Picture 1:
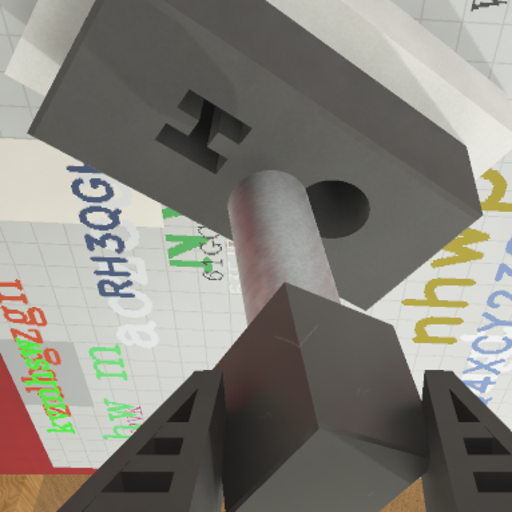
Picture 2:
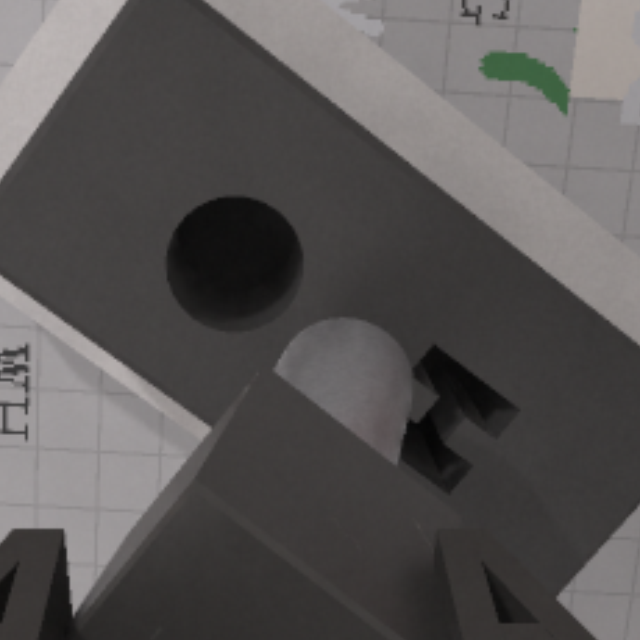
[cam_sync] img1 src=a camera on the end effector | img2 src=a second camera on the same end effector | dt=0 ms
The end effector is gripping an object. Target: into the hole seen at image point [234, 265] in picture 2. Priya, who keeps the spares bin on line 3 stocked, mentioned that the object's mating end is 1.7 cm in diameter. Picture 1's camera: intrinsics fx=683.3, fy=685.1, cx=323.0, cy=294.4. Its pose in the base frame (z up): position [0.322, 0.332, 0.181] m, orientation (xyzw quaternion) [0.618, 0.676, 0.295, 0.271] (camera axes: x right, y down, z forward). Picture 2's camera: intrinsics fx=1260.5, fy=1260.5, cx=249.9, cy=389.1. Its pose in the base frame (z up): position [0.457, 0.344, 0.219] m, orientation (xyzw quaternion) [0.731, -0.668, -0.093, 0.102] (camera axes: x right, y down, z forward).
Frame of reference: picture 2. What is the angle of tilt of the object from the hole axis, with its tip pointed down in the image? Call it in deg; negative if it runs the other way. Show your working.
Tip at [346, 378]
50 mm back along its center line: [275, 557]
If it were straight, that would be at [390, 531]
The difference has a component of 30.8 px down in the image
At about 10.61 px/mm, that's 30.8 / 10.61 = 2.9 mm
Its back end leans asin(2.9 / 50) = 3° that way, so its tip points up in the image
Answer: -3

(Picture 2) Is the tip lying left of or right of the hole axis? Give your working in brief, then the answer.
Tip at [346, 378], hole at [234, 265]
Gap along the axis ≈ 10.9 mm
Pushed straight in, it lands at [340, 357]
Its miss has a component of 106.9 px right
Scale that way ≈ 7.58 px/mm
Offset = 106.9 / 7.58 = 14.1 mm
Answer: Right

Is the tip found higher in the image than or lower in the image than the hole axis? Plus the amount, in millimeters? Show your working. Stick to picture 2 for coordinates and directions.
Tip at [346, 378], hole at [234, 265]
Gap along the axis ≈ 10.9 mm
Pushed straight in, it lands at [340, 357]
Its miss has a component of 91.8 px down in the image
Scale that way ≈ 7.42 px/mm
Offset = 91.8 / 7.42 = 12.4 mm
Answer: 12.4 mm lower

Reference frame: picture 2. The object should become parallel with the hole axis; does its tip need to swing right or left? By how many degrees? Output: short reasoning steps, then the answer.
Tip at [346, 378]
50 mm back along its center line: [275, 557]
If it were straight, that would be at [390, 531]
The difference has a component of 112.9 px left
At about 11.43 px/mm, that's 112.9 / 11.43 = 9.9 mm
Its back end leans asin(9.9 / 50) = 11° that way, so its tip points right
Answer: 11° left
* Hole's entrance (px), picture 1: [332, 210]
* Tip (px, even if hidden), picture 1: [266, 199]
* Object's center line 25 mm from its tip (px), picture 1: [285, 276]
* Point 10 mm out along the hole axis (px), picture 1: [332, 239]
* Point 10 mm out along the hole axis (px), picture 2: [233, 279]
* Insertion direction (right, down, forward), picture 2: [0.00, -0.27, 0.96]
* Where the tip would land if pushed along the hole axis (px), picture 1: [269, 167]

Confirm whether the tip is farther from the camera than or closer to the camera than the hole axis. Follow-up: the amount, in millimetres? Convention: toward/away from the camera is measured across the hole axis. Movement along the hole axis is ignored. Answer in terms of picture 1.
11.6 mm closer
